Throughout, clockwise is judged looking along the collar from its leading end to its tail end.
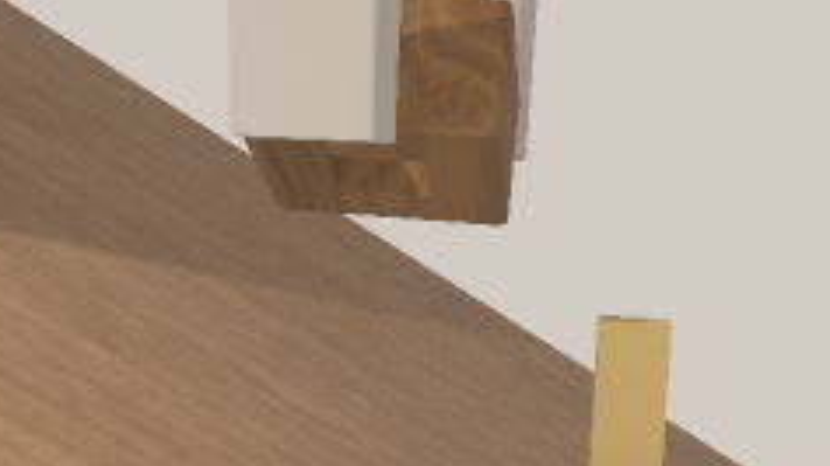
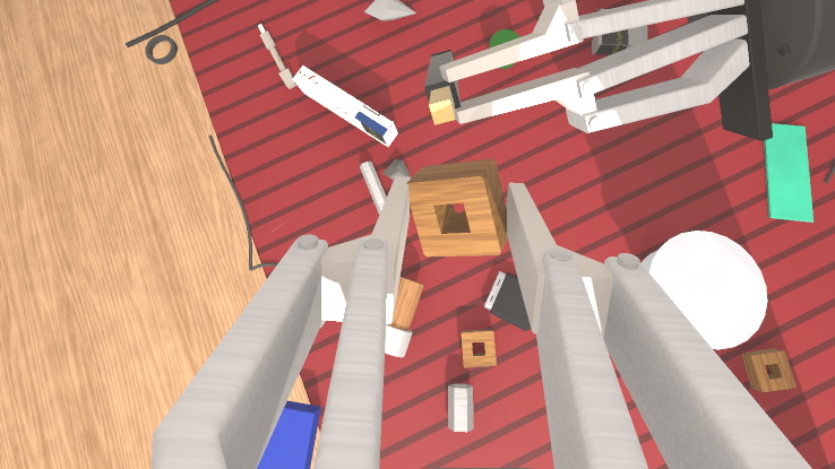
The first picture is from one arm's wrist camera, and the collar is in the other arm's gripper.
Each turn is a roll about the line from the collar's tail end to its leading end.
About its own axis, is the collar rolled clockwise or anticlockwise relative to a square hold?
clockwise
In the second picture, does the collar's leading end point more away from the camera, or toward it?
away
